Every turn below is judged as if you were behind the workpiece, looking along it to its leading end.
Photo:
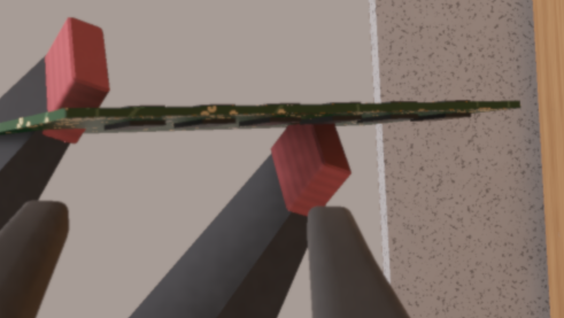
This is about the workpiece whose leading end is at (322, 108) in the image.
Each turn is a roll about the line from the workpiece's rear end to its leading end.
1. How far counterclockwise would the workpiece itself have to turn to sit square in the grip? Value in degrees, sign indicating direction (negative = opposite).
18
